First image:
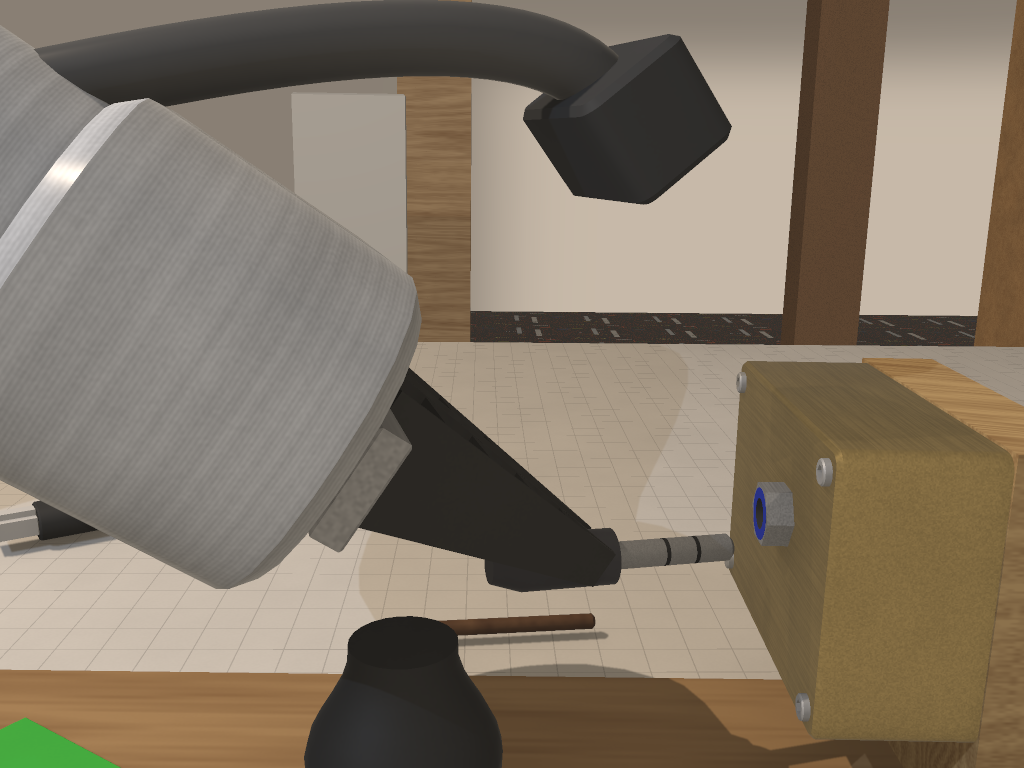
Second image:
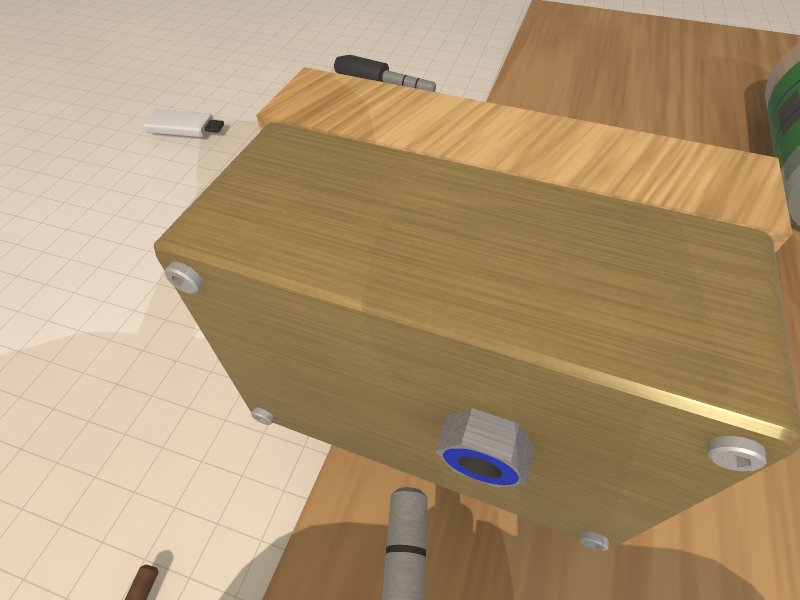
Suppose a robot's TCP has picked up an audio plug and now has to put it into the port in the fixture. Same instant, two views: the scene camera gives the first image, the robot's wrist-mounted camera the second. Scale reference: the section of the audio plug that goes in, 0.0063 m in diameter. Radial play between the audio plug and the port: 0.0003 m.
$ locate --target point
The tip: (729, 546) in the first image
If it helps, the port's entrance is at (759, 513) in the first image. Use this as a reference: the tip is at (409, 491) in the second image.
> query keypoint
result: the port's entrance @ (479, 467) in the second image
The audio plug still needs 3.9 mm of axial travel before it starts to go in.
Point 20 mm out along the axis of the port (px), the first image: (670, 511)
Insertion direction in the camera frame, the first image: [1.00, 0.02, -0.01]
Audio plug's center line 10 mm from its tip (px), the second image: (405, 556)
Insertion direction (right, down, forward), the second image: [0.35, -0.74, 0.57]
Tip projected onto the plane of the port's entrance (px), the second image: (416, 469)
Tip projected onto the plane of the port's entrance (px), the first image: (746, 547)
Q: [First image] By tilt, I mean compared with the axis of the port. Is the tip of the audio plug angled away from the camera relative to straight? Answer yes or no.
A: yes
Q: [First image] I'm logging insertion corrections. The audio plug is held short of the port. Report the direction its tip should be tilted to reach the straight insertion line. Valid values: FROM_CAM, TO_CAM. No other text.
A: TO_CAM
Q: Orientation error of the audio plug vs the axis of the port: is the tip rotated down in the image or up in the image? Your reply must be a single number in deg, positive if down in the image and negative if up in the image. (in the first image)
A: -5
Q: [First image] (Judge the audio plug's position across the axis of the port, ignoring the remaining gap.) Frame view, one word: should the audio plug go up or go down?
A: up
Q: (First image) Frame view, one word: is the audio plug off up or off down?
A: down
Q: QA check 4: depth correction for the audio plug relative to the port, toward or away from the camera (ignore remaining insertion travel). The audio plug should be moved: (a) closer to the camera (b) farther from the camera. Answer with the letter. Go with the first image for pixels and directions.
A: a
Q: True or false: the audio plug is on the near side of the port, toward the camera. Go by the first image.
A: False
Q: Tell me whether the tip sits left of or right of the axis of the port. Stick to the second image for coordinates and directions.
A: Left
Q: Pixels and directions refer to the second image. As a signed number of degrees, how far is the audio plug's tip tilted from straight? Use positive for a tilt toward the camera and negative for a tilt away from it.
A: -2°
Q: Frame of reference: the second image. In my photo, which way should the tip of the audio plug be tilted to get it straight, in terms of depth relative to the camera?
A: Toward the camera
